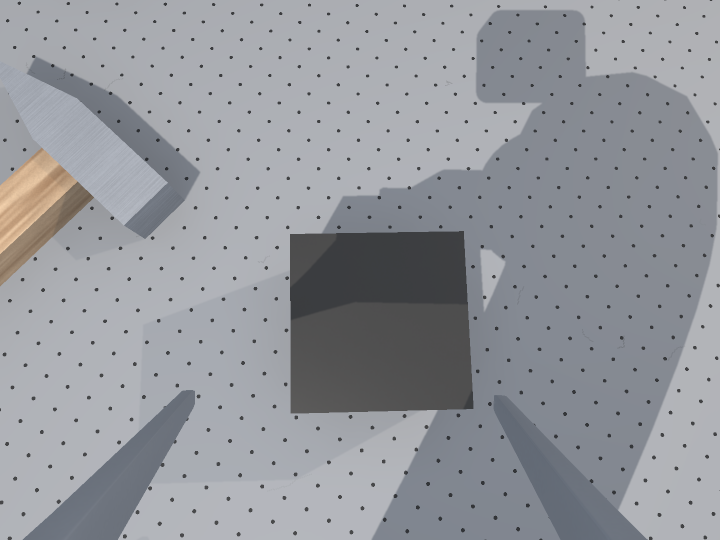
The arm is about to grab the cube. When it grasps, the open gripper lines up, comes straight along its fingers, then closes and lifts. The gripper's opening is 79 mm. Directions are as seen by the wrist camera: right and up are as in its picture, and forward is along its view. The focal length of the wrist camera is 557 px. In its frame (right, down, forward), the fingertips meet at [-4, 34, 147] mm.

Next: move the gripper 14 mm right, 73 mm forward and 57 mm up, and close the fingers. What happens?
The fingers miss it, and close on air.
